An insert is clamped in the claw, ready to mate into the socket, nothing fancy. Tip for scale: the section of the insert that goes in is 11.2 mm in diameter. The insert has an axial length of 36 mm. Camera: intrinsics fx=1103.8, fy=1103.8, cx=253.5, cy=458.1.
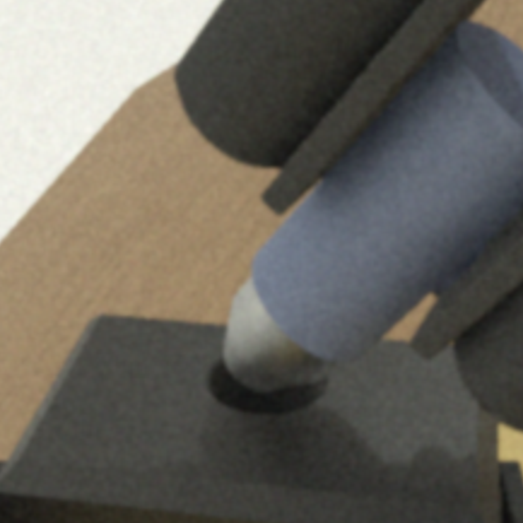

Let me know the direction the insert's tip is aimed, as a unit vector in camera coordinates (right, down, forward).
[-0.57, 0.52, 0.64]
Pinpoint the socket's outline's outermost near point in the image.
(267, 413)
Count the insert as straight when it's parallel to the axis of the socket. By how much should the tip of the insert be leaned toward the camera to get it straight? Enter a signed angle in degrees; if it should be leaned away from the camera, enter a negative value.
14°
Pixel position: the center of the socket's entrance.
(266, 379)
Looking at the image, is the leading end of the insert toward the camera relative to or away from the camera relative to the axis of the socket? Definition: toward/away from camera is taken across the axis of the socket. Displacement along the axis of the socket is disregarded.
toward
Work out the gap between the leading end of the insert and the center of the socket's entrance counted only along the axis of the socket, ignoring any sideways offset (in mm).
2.9 mm
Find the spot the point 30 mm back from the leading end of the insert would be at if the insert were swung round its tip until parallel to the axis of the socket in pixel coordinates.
(250, 45)
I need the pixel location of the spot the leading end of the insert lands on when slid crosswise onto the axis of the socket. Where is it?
(267, 354)
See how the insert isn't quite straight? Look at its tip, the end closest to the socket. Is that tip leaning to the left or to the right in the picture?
Left
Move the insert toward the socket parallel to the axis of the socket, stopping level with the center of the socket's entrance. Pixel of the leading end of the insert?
(250, 390)
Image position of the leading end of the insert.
(250, 365)
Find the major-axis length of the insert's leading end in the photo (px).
63 px
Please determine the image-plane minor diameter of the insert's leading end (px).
37 px
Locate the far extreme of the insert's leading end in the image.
(253, 345)
